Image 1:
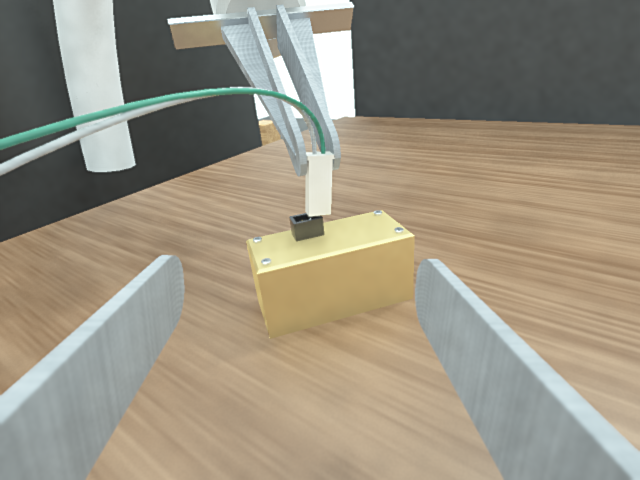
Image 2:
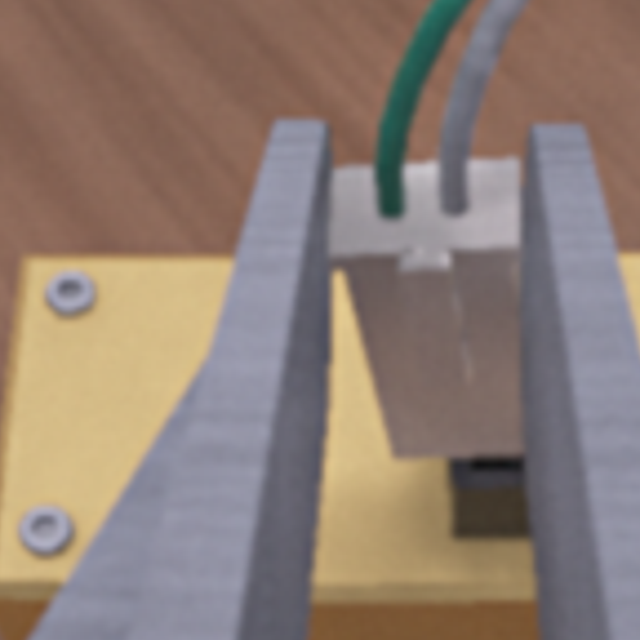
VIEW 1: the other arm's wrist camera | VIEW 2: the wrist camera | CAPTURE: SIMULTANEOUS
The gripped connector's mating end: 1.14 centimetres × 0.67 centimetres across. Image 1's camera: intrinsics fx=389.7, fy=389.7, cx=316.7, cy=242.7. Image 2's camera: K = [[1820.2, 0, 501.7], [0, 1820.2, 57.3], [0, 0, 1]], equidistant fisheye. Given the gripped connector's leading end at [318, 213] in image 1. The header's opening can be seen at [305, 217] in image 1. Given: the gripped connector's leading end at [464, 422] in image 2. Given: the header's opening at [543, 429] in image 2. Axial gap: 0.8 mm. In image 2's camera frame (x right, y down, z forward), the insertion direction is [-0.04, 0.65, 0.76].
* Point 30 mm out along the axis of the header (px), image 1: [298, 158]
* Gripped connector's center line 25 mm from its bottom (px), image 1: [318, 164]
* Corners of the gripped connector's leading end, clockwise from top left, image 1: [305, 212], [327, 210], [330, 214], [308, 216]
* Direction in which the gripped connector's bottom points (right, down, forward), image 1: [-0.01, 0.90, 0.43]
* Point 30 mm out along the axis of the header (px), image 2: [569, 213]
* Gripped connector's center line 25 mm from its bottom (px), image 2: [431, 247]
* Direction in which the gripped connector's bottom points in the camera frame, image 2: [0.07, 0.64, 0.76]
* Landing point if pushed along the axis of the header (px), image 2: [464, 426]
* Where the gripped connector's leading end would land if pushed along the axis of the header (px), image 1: [318, 214]
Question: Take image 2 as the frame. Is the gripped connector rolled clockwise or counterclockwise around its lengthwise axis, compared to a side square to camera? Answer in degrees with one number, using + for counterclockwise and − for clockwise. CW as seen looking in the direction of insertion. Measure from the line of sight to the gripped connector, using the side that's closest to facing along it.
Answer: -9
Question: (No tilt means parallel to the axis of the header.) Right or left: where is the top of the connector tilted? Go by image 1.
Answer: right
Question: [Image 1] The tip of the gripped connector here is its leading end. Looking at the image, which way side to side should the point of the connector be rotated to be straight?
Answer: Right
